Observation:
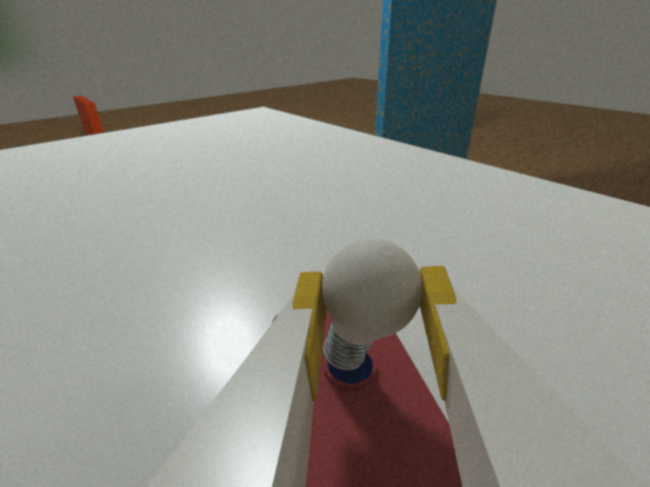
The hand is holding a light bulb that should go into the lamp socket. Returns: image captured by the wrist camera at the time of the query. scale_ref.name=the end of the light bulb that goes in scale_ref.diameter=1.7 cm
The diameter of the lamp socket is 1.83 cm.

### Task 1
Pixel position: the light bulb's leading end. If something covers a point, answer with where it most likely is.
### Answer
(343, 352)
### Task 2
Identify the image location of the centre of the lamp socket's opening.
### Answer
(350, 364)
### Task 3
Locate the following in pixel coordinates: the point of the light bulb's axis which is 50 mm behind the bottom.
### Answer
(383, 258)
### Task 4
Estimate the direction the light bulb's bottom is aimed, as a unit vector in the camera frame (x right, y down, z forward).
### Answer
[-0.22, 0.77, 0.60]
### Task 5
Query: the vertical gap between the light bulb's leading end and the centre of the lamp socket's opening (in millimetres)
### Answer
5 mm
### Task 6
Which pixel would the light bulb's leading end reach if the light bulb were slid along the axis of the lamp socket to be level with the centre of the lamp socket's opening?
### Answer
(343, 361)
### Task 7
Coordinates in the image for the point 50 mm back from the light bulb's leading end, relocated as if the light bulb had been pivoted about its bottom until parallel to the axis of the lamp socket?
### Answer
(345, 244)
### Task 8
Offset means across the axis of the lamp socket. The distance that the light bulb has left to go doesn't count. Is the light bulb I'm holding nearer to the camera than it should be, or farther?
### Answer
It's farther than it should be.
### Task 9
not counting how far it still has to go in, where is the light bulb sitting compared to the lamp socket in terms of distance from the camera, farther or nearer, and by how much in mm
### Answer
farther, 1 mm
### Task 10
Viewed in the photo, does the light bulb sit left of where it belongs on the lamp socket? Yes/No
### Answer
Yes
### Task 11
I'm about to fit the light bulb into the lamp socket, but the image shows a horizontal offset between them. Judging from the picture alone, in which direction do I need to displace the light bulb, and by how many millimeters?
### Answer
Right, 3 mm.
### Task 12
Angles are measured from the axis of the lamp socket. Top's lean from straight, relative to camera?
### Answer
6° toward the camera.
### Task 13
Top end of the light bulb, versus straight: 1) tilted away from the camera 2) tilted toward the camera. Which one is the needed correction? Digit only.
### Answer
1
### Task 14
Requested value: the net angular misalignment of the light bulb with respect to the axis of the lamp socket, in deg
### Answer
15°
